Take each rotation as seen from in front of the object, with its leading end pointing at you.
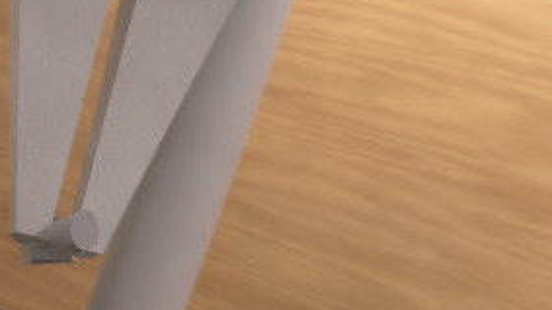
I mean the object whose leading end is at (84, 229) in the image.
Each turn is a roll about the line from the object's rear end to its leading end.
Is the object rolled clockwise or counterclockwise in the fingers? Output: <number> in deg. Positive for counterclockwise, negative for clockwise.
17
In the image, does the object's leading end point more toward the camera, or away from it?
toward
